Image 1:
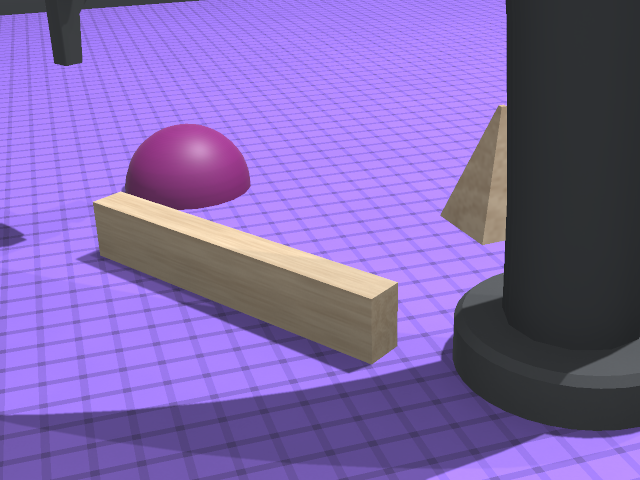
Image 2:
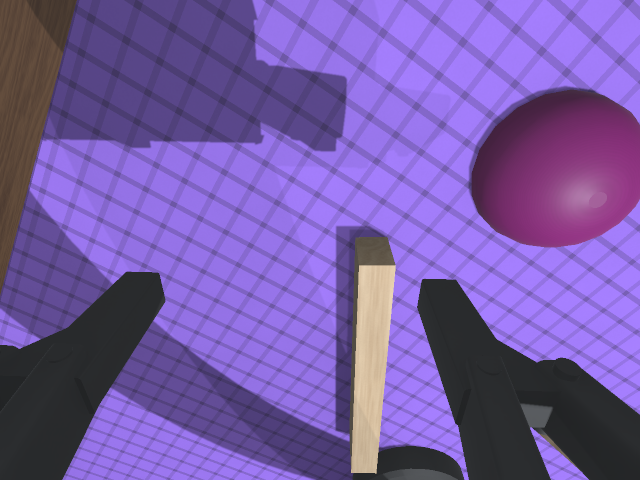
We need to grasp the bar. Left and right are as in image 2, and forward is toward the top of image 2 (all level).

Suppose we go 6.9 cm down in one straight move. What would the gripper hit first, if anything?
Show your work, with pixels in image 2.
Path of the gripper's tip: (290, 290) to (304, 200)
Height above the table: 9.0 cm to 2.1 cm
Nothing is in the way.
Answer: Nothing
